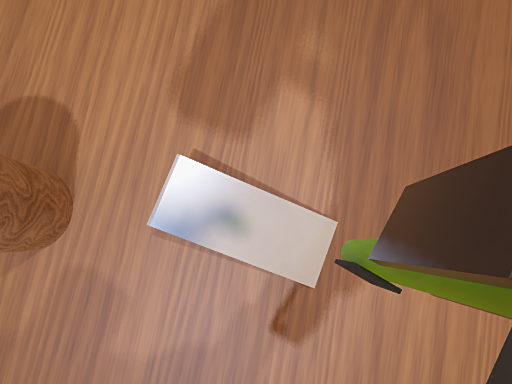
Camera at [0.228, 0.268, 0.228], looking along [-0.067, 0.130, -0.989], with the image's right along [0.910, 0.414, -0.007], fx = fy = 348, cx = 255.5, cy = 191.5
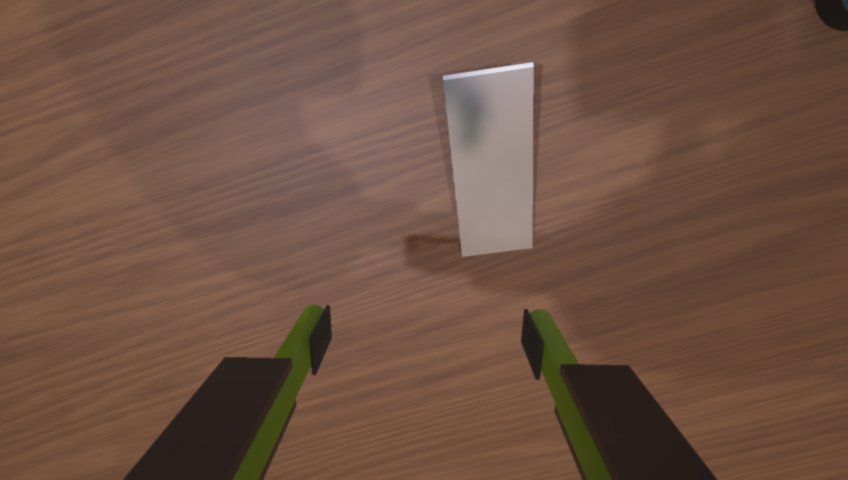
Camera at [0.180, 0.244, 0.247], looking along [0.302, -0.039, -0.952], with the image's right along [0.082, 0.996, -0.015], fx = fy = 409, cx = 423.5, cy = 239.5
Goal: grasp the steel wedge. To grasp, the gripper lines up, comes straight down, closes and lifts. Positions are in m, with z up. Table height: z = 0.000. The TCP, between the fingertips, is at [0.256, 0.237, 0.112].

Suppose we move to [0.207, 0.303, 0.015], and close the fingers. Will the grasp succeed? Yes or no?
No

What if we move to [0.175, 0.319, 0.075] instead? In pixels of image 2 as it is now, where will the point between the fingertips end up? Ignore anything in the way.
[620, 79]

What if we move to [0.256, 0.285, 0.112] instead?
[557, 314]

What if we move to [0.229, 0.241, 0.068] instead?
[430, 220]

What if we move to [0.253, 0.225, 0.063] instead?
[401, 268]

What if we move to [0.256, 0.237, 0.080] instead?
[427, 287]

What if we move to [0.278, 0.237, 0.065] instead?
[430, 315]

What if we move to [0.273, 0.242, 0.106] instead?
[442, 353]

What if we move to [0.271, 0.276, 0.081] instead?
[516, 313]
